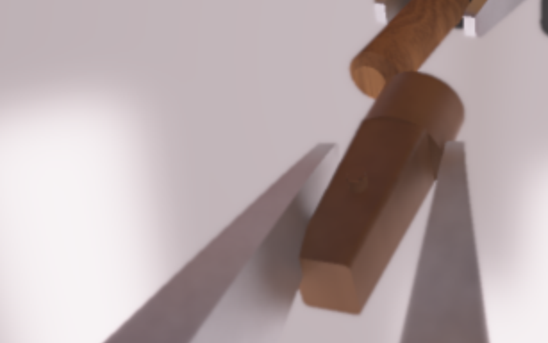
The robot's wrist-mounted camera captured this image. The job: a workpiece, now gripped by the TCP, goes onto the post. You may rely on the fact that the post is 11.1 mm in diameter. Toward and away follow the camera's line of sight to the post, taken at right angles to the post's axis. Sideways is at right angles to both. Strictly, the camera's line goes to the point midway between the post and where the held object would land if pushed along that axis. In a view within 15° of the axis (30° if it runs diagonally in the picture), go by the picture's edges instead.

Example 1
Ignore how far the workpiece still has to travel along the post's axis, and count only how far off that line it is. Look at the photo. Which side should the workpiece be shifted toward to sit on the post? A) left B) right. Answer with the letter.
A

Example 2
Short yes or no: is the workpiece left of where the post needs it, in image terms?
No

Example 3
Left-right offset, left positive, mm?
-10.5 mm

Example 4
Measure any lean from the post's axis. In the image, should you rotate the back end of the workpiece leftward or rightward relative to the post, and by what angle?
Leftward, 6.5°

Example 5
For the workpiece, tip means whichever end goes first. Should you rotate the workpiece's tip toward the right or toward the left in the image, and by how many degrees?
Toward the right, 6.5°

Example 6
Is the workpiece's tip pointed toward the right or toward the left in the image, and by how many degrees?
Toward the left, 6.5°
